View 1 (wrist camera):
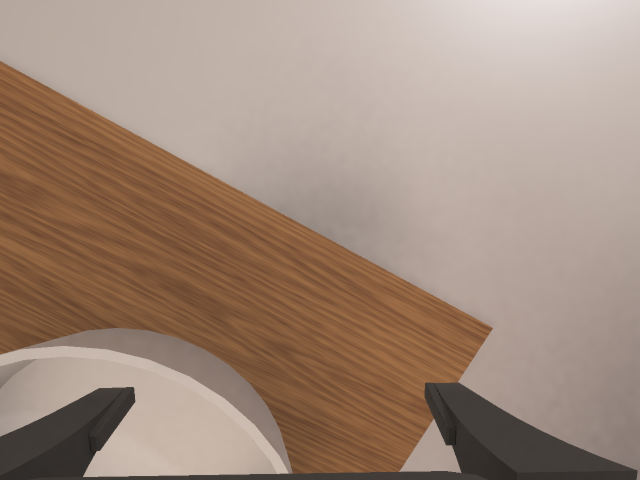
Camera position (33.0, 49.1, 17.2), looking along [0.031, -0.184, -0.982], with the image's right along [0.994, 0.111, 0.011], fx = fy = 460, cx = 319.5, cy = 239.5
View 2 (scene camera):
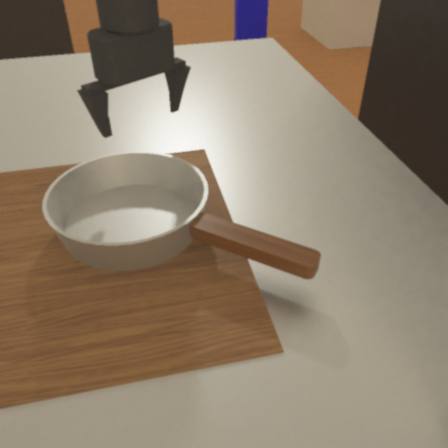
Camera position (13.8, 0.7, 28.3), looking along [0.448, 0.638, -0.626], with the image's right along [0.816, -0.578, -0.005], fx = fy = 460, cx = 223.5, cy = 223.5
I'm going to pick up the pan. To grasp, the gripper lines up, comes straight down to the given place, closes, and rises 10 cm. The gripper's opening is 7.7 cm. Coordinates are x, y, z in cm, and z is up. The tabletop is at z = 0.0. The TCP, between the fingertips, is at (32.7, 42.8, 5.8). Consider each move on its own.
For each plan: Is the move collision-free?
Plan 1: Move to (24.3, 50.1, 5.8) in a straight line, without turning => Yes.
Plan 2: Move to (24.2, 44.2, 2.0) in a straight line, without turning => Yes.
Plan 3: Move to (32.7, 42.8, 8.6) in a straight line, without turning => Yes.
